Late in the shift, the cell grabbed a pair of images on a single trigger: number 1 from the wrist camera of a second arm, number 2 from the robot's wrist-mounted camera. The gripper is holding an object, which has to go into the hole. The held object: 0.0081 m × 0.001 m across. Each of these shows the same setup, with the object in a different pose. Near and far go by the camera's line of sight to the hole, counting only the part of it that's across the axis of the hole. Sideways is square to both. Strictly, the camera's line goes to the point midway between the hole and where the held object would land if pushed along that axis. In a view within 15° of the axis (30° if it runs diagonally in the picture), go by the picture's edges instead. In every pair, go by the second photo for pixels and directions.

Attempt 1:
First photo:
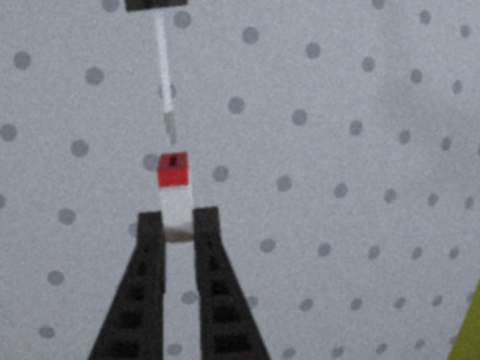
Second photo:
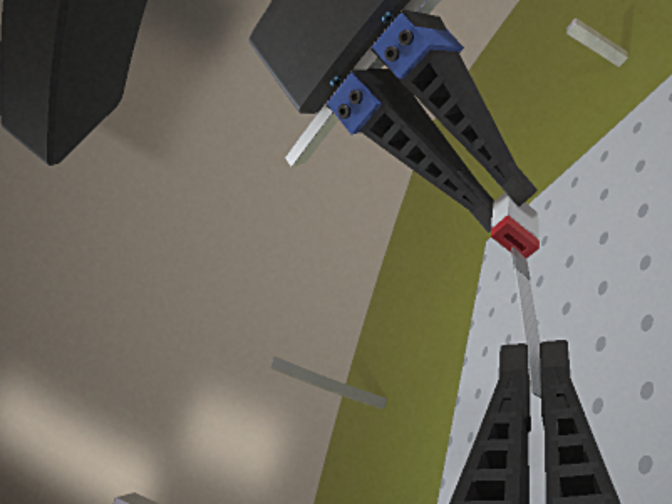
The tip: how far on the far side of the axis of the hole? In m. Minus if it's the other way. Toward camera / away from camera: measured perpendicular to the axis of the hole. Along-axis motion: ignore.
+0.0015

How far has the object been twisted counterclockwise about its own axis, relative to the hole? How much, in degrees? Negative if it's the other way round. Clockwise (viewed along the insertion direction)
-10

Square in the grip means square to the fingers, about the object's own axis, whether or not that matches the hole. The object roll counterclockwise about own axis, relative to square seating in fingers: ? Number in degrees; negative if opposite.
+28

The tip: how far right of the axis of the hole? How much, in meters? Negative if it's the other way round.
+0.0014
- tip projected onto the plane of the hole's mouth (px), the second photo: (519, 246)

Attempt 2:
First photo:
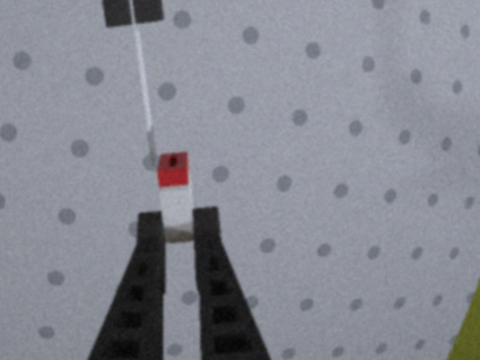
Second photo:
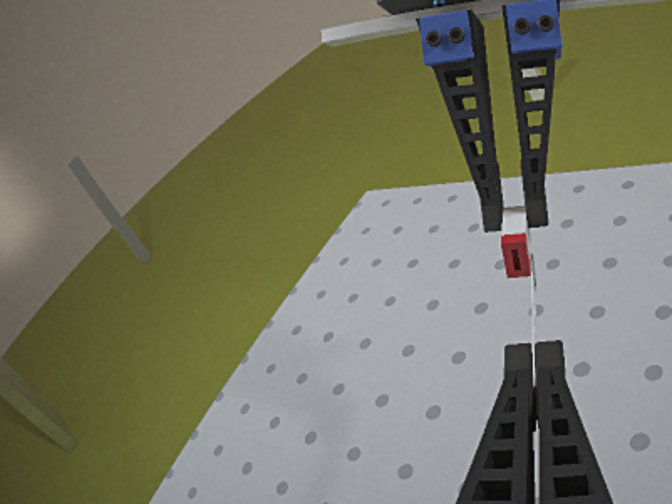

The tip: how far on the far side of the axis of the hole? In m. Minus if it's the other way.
+0.0007

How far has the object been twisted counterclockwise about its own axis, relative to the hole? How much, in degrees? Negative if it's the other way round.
0

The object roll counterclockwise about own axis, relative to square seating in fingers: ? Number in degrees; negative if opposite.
0

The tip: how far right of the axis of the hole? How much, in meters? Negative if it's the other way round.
+0.0058
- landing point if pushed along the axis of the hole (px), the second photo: (532, 262)

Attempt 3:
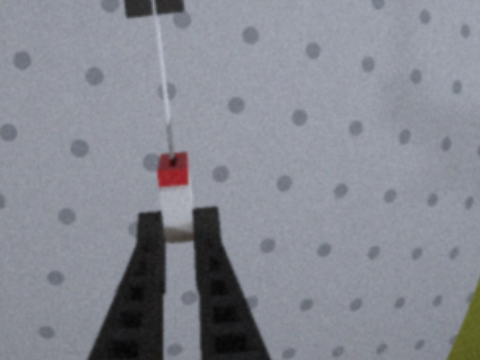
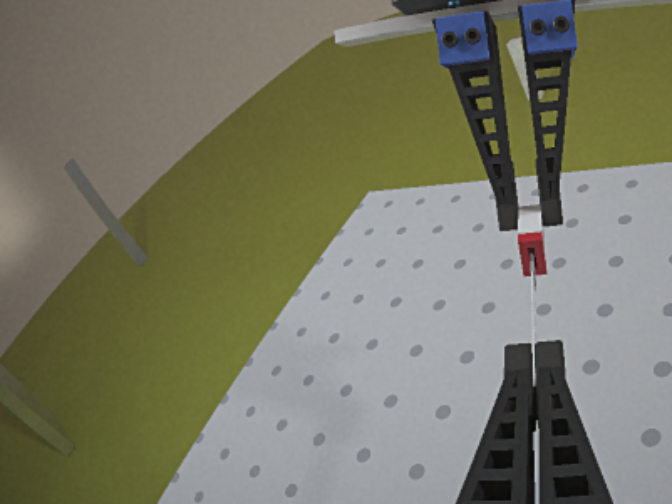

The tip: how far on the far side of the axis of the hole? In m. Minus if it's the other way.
0.0000

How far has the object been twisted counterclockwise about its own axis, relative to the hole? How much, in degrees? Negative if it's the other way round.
0

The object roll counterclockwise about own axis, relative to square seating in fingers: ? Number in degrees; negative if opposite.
0

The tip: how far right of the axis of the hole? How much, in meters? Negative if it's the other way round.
0.0000
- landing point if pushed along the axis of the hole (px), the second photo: (532, 258)

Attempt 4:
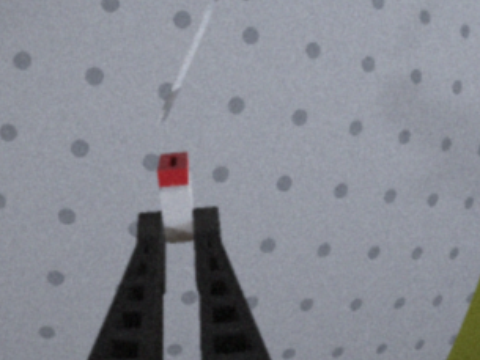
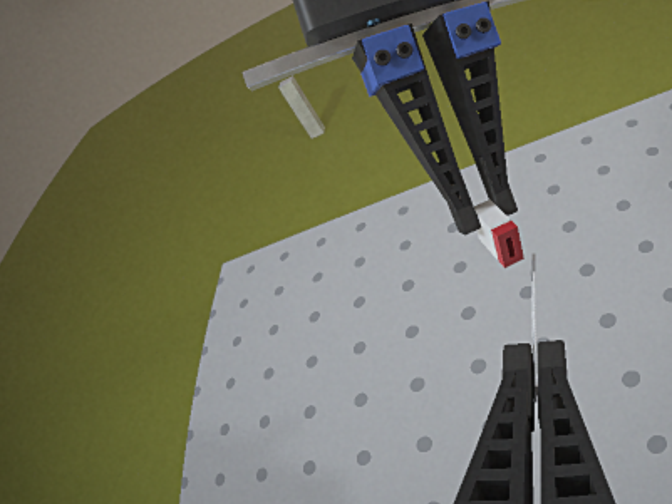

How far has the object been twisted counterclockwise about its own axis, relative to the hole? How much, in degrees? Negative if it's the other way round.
-12

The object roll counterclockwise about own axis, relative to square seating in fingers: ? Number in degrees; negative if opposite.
-10

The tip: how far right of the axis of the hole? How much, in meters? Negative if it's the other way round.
+0.0019
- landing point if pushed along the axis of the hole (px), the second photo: (515, 244)

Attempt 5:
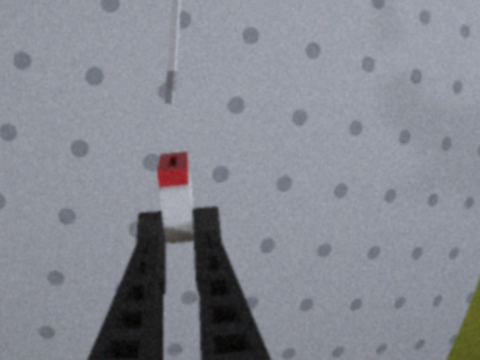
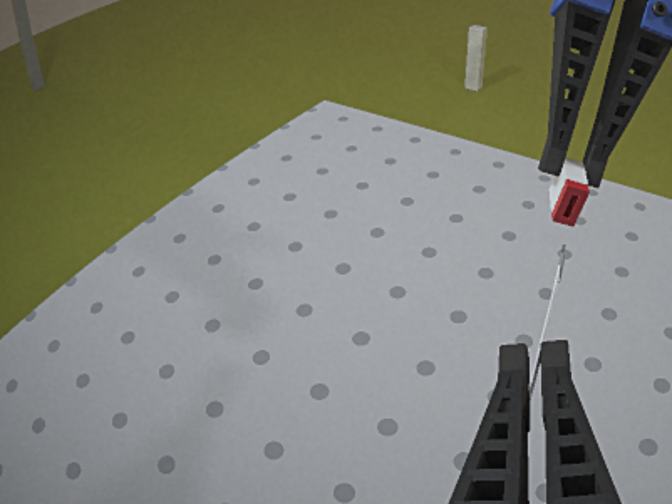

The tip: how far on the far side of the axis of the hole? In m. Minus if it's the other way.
+0.0081

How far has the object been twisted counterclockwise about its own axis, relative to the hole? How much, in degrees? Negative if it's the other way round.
+18

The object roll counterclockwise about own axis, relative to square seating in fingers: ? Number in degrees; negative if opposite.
-7

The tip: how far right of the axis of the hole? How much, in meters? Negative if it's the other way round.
-0.0045
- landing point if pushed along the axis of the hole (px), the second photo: (560, 227)
